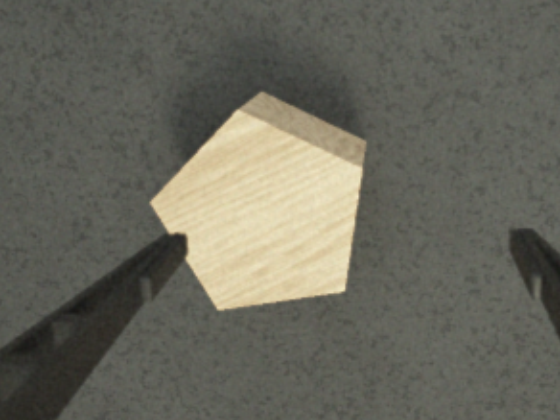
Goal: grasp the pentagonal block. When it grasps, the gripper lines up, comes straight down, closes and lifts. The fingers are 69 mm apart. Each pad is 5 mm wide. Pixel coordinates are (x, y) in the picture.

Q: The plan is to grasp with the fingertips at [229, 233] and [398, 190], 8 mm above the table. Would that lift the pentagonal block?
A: No
